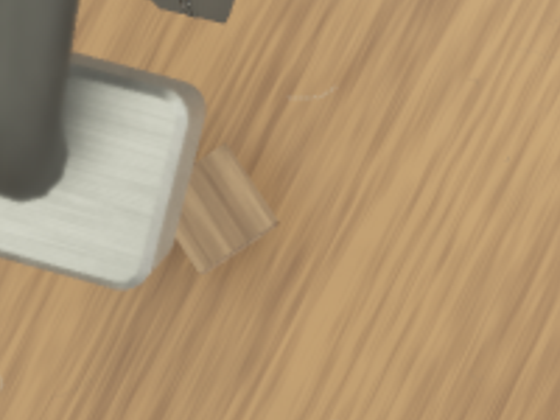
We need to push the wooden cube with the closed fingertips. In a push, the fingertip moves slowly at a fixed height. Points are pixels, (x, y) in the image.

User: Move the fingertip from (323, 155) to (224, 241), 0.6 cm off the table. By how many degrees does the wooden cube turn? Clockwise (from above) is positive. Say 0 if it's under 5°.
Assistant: 47
